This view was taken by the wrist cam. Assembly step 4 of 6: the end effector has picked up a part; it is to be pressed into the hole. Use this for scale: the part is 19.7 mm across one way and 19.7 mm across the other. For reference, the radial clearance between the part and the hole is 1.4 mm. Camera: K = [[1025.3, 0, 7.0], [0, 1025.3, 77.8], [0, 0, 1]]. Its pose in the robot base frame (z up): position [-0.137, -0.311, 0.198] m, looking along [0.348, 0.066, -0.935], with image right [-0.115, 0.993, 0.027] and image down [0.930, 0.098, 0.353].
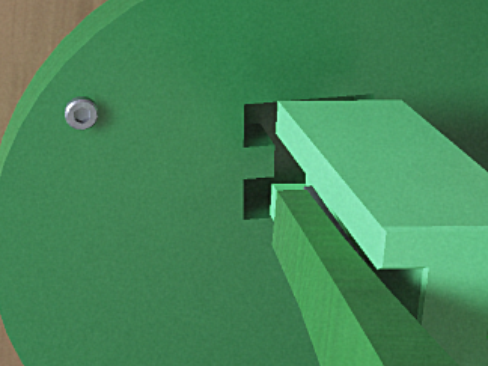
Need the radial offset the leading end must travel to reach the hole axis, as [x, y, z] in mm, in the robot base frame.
[5.5, 0.3, 0.0]
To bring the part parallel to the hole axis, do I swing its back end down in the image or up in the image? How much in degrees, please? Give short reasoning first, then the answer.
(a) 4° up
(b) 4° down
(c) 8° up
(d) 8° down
Leading end at (333, 157)
30 mm back along its center line: (402, 238)
If it were straight, that would be at (405, 251)
The difference has a component of 13.1 px up in the image
At about 6.57 px/mm, that's 13.1 / 6.57 = 2.0 mm
Its back end leans asin(2.0 / 30) = 4° that way, so its leading end points down in the image
=> b
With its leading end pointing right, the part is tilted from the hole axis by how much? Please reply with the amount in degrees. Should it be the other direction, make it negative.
1
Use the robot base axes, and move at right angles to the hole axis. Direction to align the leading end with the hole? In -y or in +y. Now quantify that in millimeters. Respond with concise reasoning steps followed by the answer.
Move right ≈ -0.3 mm, along [-0.12, 0.99, 0.00]
Move down in the image ≈ 5.5 mm, along [0.99, 0.12, 0.00]
y: -0.3 × 0.99 + 5.5 × 0.12 = 0.4 mm
=> +y, 0.4 mm
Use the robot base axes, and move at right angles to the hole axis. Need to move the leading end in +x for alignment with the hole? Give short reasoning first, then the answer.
Move right ≈ -0.3 mm, along [-0.12, 0.99, 0.00]
Move down in the image ≈ 5.5 mm, along [0.99, 0.12, 0.00]
x: -0.3 × -0.12 + 5.5 × 0.99 = 5.5 mm
=> yes
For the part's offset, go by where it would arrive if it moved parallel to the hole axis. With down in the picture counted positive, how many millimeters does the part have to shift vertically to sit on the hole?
5.5 mm
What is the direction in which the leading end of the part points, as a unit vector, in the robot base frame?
[0.06, 0.03, -1.00]
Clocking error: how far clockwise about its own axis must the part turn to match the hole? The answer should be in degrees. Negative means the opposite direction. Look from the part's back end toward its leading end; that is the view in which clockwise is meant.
-4
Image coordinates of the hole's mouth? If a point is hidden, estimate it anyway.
(307, 158)
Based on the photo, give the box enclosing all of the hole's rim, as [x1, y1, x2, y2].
[243, 94, 373, 219]
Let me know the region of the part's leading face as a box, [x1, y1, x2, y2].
[273, 102, 396, 210]
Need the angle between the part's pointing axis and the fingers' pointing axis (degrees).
3°
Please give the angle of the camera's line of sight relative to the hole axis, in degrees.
31°
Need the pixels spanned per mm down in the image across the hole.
5.2
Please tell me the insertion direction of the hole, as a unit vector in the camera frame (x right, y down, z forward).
[-0.03, -0.35, 0.94]
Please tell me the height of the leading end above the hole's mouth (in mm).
11.4 mm
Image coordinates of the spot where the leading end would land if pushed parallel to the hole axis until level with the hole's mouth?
(312, 129)
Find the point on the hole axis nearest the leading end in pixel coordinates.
(328, 187)
